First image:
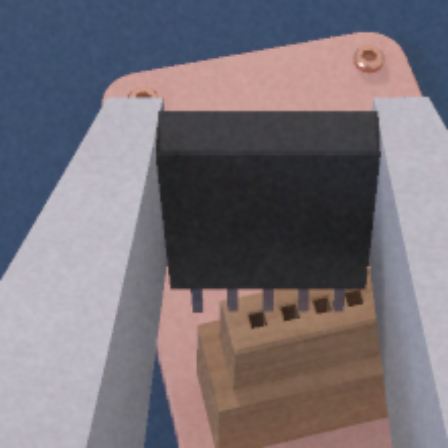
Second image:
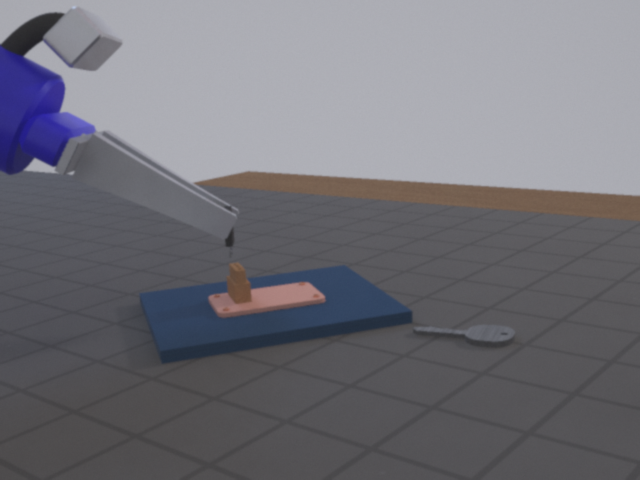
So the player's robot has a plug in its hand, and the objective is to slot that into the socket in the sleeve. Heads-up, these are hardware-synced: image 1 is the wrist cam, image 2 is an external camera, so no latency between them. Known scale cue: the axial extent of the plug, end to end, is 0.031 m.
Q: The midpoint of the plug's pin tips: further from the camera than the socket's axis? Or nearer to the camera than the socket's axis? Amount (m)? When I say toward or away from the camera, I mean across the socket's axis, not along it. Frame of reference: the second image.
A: 0.0062 m further
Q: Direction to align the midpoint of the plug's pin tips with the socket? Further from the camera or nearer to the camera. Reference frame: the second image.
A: nearer
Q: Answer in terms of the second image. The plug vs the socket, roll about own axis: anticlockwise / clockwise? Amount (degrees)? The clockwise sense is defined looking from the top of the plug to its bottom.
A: 15° clockwise
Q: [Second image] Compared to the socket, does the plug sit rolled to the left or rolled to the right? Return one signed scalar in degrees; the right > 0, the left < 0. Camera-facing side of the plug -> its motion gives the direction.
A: -15
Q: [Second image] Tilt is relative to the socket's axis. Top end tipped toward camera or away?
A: away
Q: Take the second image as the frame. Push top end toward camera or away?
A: toward
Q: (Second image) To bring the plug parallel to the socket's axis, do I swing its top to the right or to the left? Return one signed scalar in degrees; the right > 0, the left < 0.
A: 0
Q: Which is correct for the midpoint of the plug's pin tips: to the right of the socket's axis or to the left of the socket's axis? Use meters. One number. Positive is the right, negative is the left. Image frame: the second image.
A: -0.0031
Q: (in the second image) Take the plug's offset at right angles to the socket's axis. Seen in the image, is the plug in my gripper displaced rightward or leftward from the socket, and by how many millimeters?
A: Leftward, 3.1 mm
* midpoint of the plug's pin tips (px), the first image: (268, 307)
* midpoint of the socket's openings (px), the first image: (322, 304)
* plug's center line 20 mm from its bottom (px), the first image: (268, 202)
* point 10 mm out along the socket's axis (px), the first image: (329, 256)
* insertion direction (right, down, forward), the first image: [-0.06, 0.64, 0.76]
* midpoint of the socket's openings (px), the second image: (237, 266)
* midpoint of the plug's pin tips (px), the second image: (231, 255)
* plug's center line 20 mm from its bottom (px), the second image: (228, 225)
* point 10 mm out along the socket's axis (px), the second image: (235, 251)
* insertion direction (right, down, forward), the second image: [0.06, 0.97, 0.23]
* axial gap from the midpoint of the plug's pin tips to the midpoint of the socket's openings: 0.0058 m
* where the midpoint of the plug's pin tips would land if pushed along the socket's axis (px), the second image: (232, 264)
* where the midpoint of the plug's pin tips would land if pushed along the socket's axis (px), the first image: (265, 334)
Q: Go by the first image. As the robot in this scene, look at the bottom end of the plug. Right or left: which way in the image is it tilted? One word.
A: right
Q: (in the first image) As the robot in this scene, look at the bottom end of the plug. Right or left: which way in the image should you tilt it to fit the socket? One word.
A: left
